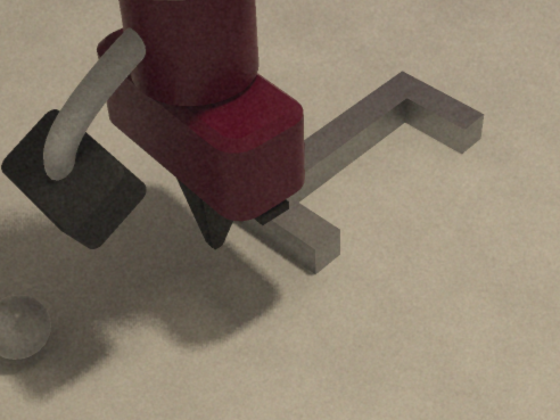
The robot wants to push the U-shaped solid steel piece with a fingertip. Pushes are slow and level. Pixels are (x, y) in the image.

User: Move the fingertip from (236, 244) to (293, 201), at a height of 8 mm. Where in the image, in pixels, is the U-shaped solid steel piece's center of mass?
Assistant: (349, 156)

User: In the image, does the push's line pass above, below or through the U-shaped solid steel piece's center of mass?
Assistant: Through it

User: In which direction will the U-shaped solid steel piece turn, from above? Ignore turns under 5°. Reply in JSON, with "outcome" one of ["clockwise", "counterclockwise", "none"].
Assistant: {"outcome": "none"}
